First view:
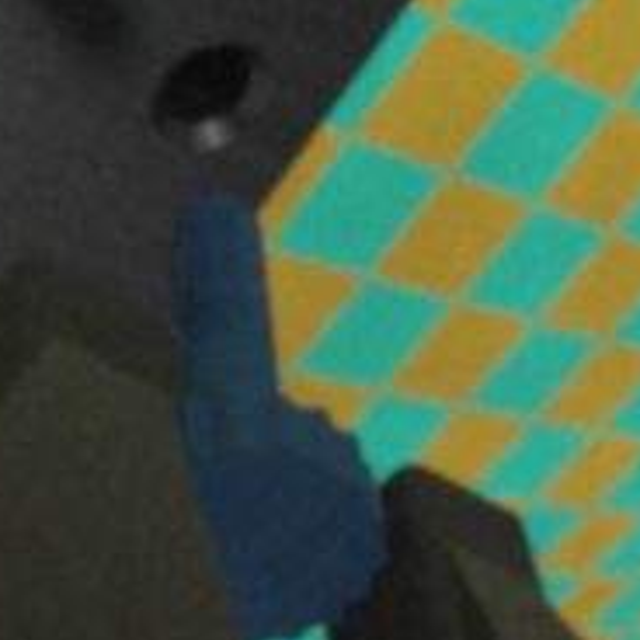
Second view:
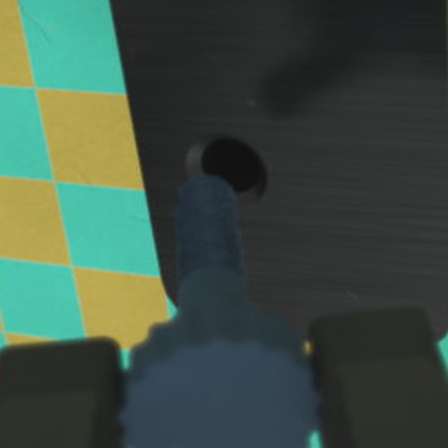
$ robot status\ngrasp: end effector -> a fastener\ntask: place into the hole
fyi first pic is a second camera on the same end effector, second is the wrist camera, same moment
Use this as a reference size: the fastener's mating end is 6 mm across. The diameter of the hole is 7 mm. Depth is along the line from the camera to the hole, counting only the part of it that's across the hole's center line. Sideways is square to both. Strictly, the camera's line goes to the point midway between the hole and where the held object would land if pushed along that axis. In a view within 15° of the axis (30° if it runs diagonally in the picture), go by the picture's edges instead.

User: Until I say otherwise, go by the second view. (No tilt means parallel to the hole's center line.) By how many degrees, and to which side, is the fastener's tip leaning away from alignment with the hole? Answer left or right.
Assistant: 18 degrees, left
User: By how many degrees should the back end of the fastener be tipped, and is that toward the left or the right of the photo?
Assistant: 18°, toward the left.
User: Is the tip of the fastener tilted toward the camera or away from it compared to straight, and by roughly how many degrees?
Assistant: Away from the camera, 14°
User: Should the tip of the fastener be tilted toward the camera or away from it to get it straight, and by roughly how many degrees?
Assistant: Toward the camera, 14°
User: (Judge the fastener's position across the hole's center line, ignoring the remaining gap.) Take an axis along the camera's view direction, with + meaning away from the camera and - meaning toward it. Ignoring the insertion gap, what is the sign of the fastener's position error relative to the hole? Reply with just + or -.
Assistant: -
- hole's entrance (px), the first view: (212, 96)
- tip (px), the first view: (217, 231)
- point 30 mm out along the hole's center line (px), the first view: (400, 396)
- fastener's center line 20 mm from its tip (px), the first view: (231, 419)
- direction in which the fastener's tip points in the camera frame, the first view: [-0.14, -0.43, 0.89]
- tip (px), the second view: (205, 200)
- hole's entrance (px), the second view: (226, 171)
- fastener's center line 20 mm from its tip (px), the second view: (215, 325)
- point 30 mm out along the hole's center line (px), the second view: (105, 348)
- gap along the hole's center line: 11.6 mm
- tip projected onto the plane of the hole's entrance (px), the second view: (244, 144)
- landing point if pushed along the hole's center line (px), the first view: (158, 126)
